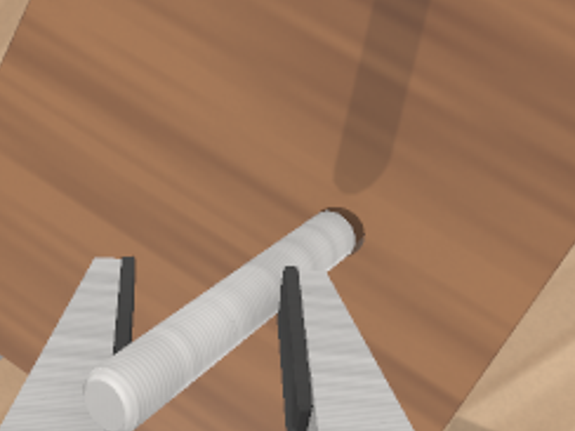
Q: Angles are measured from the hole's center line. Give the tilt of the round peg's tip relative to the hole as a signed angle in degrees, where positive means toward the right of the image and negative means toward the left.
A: +17°

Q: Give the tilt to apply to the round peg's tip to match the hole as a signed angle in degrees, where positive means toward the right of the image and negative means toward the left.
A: -17°

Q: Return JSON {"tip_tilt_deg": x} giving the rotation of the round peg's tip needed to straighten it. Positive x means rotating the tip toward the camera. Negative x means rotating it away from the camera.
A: {"tip_tilt_deg": -7}

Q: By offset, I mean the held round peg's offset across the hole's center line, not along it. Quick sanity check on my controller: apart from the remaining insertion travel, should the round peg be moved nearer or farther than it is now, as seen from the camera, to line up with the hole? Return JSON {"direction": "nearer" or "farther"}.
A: {"direction": "farther"}

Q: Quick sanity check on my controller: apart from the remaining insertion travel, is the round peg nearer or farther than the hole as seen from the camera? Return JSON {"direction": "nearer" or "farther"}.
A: {"direction": "nearer"}
